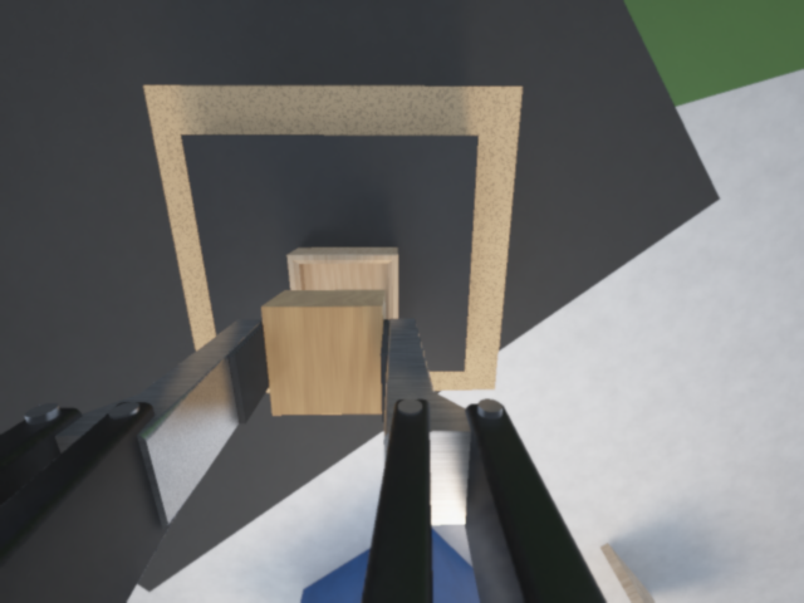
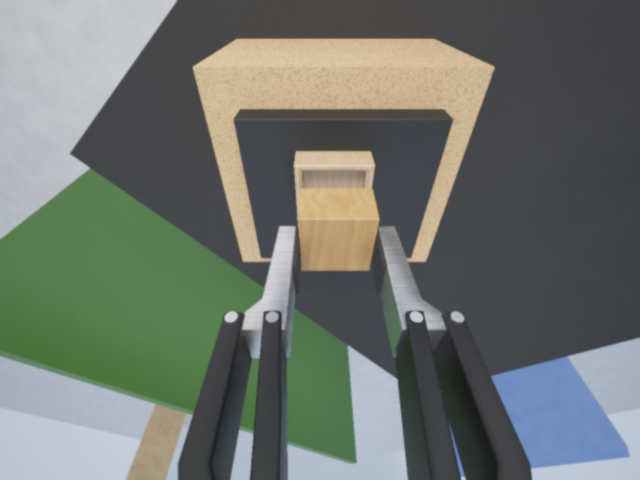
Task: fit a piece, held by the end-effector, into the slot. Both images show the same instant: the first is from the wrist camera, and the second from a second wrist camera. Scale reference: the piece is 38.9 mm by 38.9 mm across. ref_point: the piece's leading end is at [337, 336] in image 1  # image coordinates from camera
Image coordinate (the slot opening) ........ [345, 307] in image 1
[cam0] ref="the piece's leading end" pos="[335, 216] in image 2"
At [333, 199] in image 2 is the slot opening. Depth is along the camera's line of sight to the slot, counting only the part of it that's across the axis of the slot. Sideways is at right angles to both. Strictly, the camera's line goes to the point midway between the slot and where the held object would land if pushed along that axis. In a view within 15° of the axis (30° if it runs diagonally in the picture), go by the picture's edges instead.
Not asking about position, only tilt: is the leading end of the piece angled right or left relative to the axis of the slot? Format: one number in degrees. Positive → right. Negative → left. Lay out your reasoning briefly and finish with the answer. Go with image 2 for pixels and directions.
Leading end at [335, 216]
20 mm back along its center line: [336, 239]
If it were straight, that would be at [336, 238]
The difference has a component of 0.1 px left
At about 1.86 px/mm, that's 0.1 / 1.86 = 0.1 mm
Its back end leans asin(0.1 / 20) = 0° that way
Answer: 0
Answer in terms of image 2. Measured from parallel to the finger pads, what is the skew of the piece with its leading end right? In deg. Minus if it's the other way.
0
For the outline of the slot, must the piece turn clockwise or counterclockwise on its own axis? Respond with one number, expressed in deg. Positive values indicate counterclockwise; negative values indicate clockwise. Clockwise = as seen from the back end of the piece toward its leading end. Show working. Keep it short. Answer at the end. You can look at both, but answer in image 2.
Across its leading end, its midline runs from [302, 216] to [368, 215]
Matched to the slot, that would run from [302, 216] to [368, 215]
So it's rolled about 0°
Answer: 0
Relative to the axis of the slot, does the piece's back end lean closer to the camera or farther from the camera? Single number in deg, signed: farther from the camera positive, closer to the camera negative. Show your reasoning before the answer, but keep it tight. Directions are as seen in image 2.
If it were straight, the piece would be seen about 37° from end-on
It's seen about 40° from end-on
Its back end leans 40 - 37 = 3° farther from the camera, so its leading end points closer to the camera
Answer: +3
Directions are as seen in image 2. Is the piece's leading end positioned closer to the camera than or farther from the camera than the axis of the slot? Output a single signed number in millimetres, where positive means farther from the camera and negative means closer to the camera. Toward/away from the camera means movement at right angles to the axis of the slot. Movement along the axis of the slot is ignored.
-4.6
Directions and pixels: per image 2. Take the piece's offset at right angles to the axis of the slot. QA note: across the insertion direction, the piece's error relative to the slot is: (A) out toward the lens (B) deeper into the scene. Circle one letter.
A
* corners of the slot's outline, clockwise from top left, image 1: [297, 264], [388, 264], [389, 346], [305, 347]
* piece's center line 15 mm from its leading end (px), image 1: [331, 350]
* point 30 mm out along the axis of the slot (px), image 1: [334, 331]
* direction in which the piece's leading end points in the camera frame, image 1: [-0.01, -0.25, 0.97]
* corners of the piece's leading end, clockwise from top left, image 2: [300, 188], [372, 188], [364, 239], [303, 239]
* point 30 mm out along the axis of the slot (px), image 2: [335, 228]
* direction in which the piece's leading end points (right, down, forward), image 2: [0.00, -0.71, 0.70]
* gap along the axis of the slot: 24.1 mm
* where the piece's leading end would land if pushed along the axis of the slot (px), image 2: [333, 193]
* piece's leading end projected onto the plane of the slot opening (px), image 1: [345, 316]
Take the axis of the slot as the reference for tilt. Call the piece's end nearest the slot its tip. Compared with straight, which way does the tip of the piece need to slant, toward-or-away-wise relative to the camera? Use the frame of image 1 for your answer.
Toward the camera
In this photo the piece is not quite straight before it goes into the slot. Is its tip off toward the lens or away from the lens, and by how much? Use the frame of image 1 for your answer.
Away from the lens, 3°
